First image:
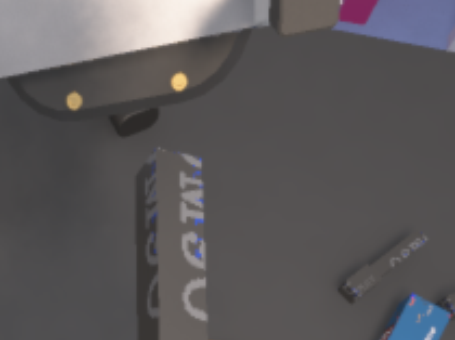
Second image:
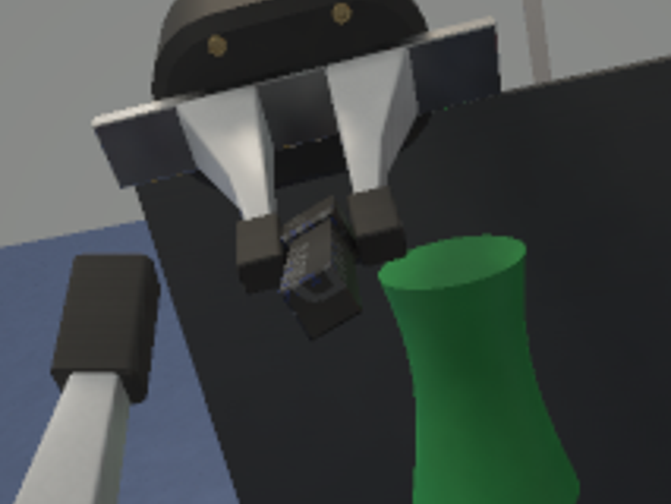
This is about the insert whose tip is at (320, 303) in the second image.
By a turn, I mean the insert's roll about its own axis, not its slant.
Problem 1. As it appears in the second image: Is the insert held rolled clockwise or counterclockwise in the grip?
counterclockwise
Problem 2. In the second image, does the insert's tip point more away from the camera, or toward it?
toward
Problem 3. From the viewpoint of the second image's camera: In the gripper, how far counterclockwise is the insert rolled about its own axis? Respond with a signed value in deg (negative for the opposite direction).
18
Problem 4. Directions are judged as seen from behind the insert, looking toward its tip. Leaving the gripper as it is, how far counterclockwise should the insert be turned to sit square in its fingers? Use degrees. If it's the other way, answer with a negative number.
18
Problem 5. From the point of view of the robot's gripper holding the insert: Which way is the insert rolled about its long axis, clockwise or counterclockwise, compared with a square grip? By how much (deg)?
18 degrees clockwise
